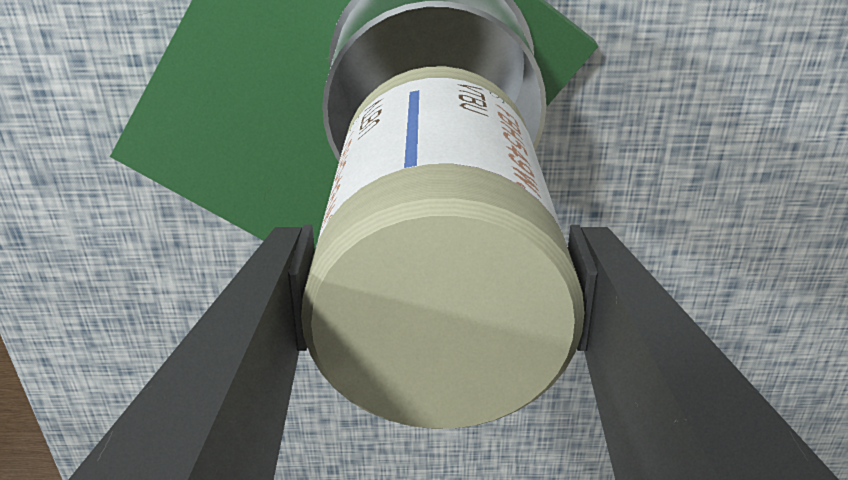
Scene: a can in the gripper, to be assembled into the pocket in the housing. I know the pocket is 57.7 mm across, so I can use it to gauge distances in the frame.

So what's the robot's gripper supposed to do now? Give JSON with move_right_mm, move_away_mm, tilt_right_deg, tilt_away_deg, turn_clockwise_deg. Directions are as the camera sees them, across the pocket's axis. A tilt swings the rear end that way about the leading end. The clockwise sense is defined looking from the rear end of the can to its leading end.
{"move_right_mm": -0.1, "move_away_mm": -6.4, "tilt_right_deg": 1, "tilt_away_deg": 3, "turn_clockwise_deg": 0}

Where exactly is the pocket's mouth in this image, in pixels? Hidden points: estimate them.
(434, 115)

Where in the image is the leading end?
(437, 155)

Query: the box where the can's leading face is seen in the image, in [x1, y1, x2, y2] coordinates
[353, 72, 521, 229]

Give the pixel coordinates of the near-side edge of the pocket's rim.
(427, 6)

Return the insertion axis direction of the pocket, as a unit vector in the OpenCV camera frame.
[-0.02, -0.54, 0.84]

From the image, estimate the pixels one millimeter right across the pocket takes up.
3.7

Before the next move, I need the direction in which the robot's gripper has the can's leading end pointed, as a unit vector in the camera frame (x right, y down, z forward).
[0.00, -0.50, 0.87]

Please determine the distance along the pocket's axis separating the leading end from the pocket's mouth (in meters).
0.0117 m

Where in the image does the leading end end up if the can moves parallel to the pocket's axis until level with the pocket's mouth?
(436, 137)

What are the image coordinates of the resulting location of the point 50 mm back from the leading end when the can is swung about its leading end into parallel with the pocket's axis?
(444, 263)
